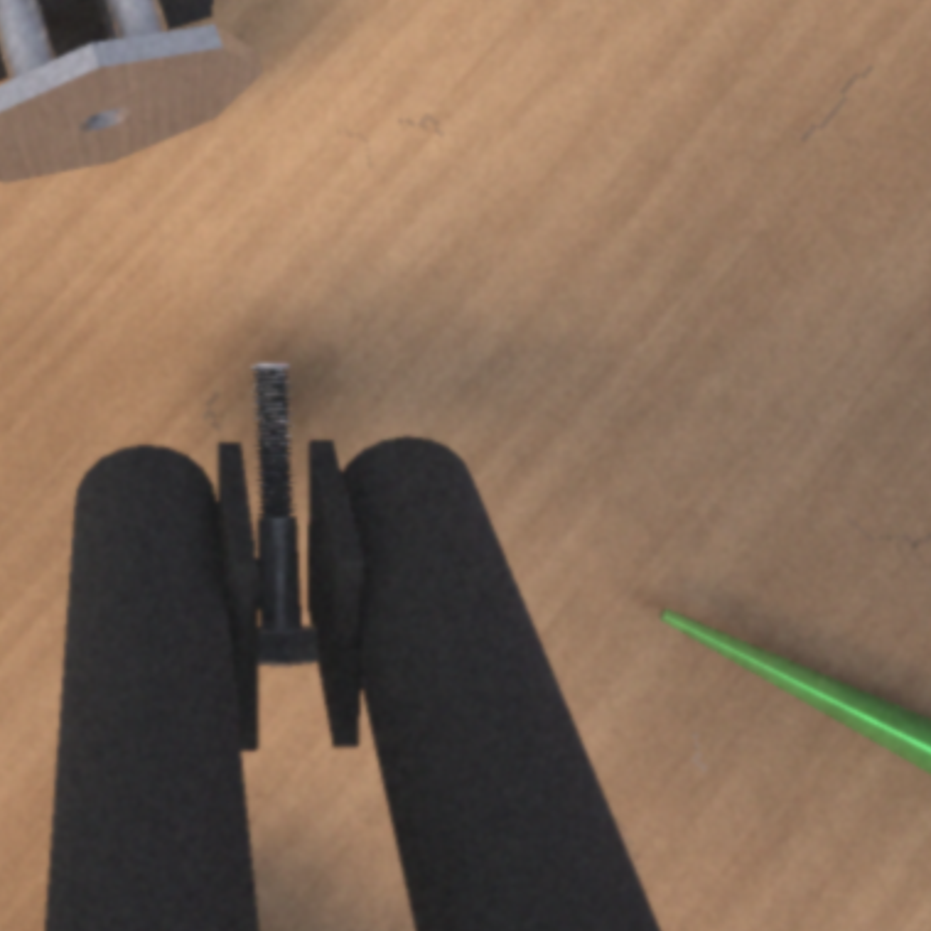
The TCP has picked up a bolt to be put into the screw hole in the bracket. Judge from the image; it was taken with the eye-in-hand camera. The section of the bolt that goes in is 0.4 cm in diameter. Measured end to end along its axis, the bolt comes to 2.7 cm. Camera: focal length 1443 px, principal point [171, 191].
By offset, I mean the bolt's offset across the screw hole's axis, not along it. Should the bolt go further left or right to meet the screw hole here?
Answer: left
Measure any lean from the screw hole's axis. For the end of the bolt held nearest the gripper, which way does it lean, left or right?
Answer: left
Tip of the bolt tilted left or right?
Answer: Right
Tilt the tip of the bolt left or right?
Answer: Left
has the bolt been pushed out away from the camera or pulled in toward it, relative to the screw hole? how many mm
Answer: pulled in toward the camera, 4.3 mm
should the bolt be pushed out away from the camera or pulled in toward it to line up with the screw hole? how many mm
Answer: pushed out away from the camera, 4.3 mm
